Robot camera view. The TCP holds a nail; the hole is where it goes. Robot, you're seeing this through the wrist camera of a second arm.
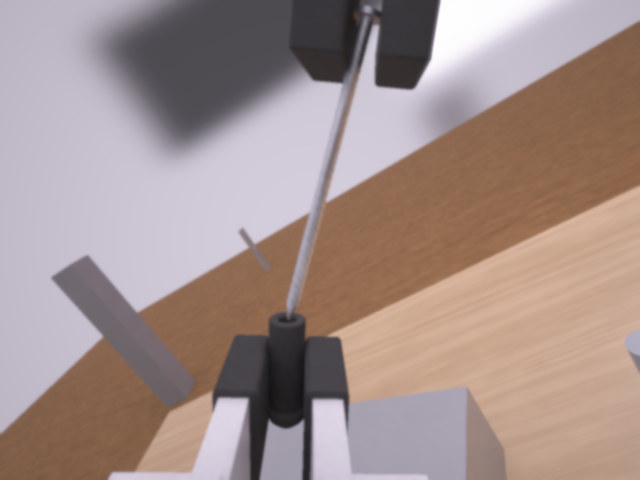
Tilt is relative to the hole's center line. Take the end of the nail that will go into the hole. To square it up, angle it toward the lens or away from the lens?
Toward the lens
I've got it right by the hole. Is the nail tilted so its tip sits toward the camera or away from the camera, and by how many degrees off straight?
Tip away from the camera, 3.2°
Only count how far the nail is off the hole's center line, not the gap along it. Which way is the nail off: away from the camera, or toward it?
toward
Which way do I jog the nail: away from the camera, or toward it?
away
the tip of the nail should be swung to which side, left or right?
right
